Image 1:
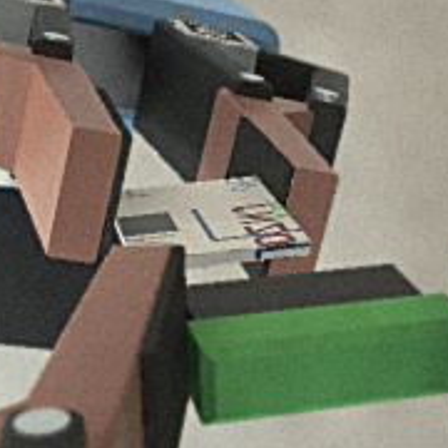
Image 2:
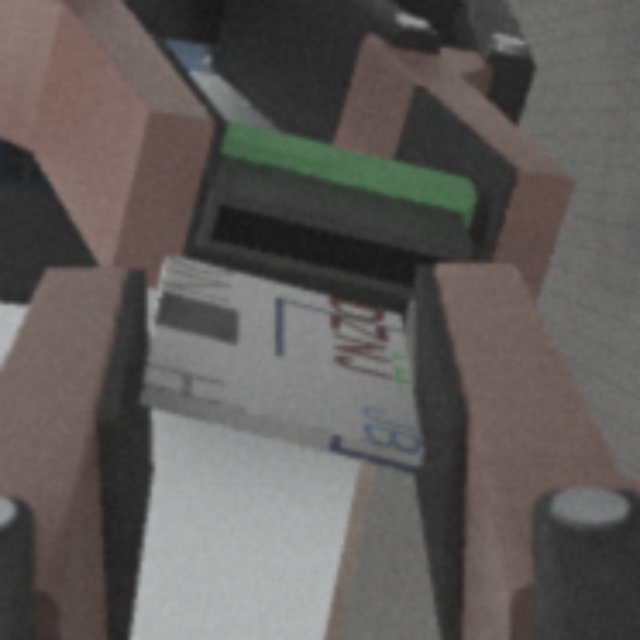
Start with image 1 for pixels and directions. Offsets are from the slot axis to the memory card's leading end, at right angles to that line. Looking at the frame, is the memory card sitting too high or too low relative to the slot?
Too high
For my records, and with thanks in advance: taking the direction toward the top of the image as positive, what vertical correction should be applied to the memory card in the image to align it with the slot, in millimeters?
-1.8 mm
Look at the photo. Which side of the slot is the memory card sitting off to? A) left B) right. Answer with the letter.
A
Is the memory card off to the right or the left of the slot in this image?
The left
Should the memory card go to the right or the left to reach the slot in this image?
The right
